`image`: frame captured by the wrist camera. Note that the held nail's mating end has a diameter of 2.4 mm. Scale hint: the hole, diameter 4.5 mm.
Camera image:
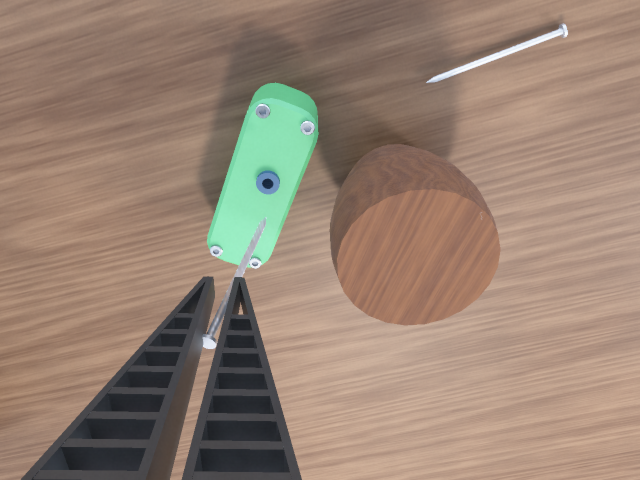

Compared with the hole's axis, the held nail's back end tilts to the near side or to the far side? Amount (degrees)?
far side, 14°
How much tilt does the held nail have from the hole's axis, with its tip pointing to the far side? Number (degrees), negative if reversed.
-14
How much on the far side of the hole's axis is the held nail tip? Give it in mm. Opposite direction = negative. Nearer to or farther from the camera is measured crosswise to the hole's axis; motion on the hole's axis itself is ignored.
1.6
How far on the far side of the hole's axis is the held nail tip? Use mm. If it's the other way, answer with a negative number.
1.6
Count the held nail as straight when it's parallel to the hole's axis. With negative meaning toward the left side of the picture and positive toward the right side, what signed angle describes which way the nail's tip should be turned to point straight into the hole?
-10°
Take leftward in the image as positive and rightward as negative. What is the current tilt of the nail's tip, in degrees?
-10°
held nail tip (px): (265, 217)
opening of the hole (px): (267, 183)
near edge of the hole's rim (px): (268, 178)
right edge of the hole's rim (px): (273, 184)
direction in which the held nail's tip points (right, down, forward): [0.21, -0.66, 0.72]
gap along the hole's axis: 24.3 mm
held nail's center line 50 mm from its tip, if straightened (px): (250, 306)
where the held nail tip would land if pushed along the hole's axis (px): (270, 188)
